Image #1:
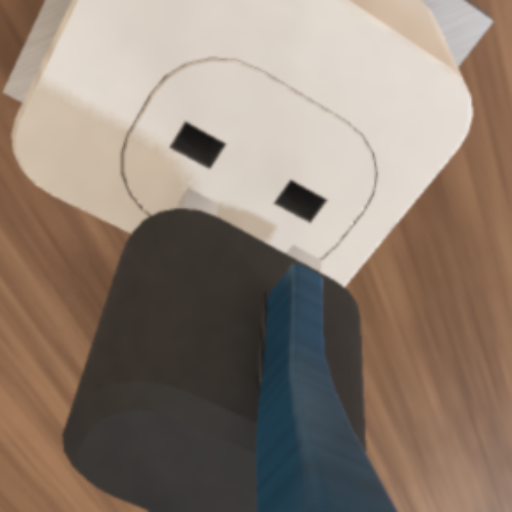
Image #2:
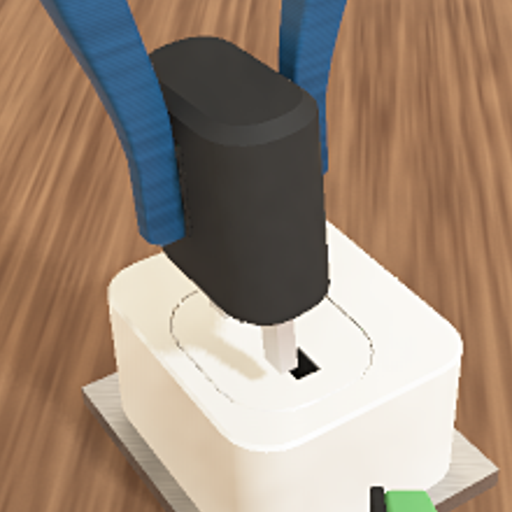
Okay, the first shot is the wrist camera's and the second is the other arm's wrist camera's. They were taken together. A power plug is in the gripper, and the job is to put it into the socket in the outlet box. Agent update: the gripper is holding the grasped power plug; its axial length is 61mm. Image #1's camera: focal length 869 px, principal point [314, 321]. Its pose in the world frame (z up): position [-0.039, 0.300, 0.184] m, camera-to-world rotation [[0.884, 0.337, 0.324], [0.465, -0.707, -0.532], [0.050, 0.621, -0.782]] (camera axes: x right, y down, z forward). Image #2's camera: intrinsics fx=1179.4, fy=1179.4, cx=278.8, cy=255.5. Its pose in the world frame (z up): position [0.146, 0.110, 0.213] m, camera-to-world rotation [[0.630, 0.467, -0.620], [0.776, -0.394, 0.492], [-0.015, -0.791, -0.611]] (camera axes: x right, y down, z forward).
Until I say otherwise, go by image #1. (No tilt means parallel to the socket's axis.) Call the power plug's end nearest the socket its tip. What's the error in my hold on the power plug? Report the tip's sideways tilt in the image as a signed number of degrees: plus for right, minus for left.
3.6°
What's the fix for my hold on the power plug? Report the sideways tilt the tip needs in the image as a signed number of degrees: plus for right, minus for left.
-3.6°
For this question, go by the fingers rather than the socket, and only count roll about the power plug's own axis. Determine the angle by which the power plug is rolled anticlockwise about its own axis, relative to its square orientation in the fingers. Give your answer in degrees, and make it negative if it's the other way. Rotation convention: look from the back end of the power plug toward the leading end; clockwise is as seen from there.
0.0
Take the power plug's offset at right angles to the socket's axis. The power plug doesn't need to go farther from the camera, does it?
No, it doesn't.
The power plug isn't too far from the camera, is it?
Yes, it is.
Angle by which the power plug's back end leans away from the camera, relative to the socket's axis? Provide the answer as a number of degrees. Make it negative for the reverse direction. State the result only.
+1.0
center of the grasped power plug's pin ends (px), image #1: [251, 230]
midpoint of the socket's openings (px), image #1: [250, 174]
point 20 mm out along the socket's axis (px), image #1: [249, 233]
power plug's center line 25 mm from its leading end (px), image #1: [240, 315]
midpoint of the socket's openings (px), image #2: [269, 335]
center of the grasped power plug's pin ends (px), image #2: [252, 336]
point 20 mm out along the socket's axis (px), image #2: [267, 263]
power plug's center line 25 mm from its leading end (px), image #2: [240, 240]
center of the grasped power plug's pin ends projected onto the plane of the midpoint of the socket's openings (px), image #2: [253, 358]
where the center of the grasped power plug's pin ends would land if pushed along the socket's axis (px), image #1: [251, 212]
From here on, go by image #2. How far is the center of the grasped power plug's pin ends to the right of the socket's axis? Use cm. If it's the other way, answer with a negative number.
-0.4
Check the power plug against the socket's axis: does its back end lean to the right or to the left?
left
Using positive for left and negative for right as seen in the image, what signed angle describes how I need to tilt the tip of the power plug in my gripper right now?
3.7°
